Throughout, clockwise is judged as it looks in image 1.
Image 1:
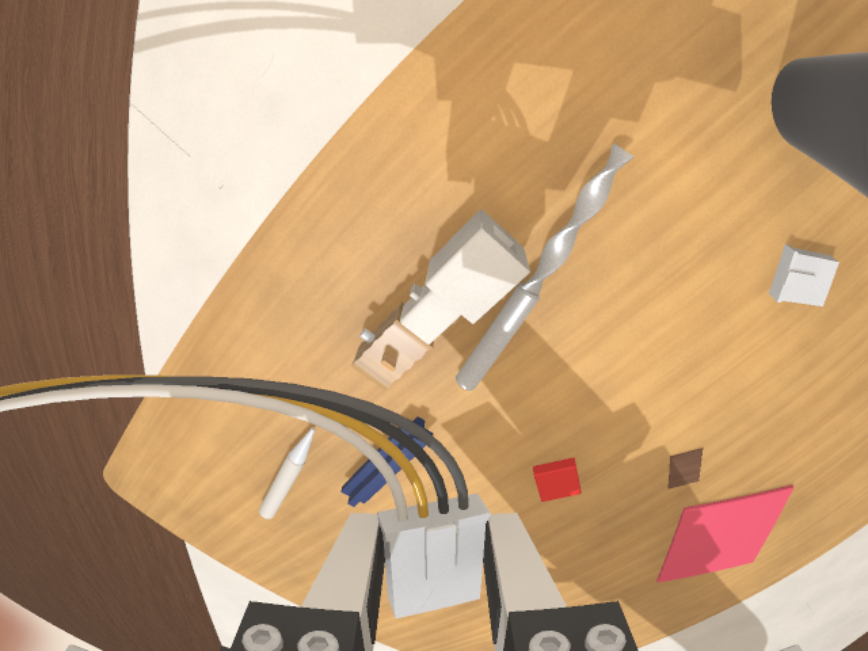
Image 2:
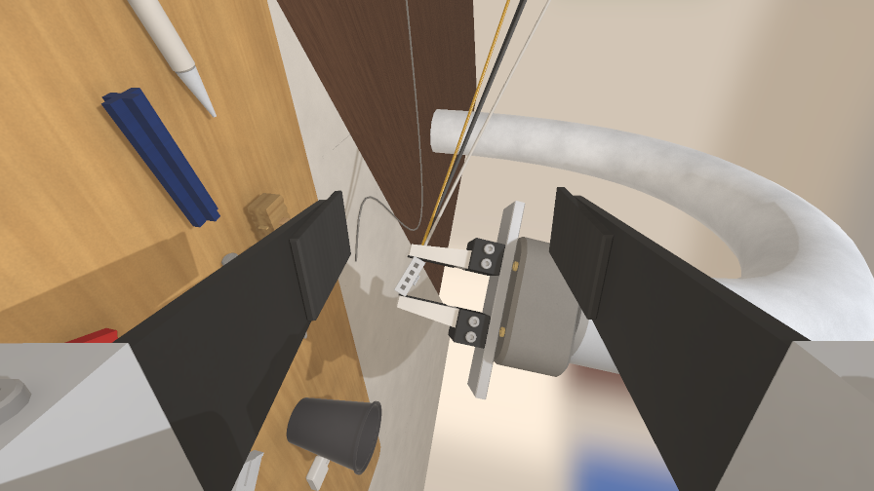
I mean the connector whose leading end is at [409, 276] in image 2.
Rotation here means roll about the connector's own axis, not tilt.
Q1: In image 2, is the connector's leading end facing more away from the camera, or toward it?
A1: Toward

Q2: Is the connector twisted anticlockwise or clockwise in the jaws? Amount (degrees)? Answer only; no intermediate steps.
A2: Anticlockwise, 18°
